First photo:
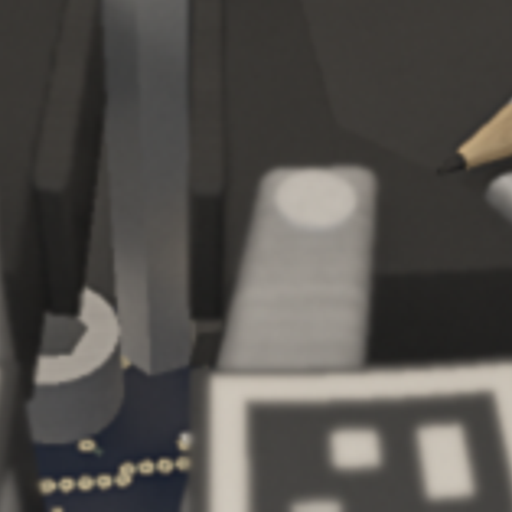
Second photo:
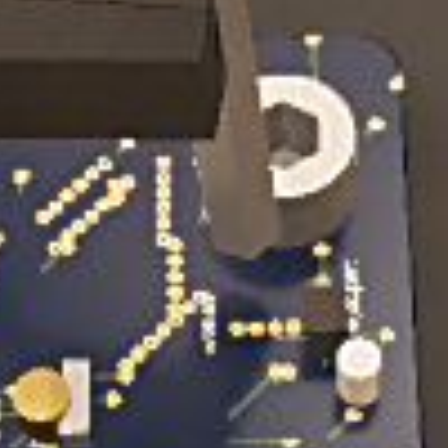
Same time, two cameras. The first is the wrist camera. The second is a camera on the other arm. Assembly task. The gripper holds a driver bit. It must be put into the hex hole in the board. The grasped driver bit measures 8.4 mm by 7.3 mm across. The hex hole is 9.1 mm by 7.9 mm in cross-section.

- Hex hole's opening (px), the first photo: [47, 330]
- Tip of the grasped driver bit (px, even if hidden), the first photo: [158, 348]
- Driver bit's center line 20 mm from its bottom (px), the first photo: [154, 222]
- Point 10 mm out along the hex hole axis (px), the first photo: [39, 268]
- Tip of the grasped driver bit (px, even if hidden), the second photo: [244, 228]
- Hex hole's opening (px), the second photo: [283, 135]
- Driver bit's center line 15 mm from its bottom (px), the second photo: [231, 154]
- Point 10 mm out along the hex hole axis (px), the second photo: [280, 84]
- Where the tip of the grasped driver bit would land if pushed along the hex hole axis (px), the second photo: [244, 229]
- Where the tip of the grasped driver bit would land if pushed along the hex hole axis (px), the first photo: [158, 350]
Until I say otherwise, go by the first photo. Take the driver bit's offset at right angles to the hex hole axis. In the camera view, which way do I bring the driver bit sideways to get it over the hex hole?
To the left
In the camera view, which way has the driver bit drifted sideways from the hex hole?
To the right
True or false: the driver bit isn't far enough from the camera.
True
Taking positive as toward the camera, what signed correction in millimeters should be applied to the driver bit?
-4.0 mm
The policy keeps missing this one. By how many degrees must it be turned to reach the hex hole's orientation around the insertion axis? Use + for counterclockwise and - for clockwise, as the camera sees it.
-11°
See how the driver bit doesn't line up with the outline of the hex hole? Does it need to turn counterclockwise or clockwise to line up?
clockwise
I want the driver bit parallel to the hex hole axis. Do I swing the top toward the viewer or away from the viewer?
Away
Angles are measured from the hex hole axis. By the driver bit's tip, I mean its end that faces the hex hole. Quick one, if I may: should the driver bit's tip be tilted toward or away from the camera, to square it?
Toward
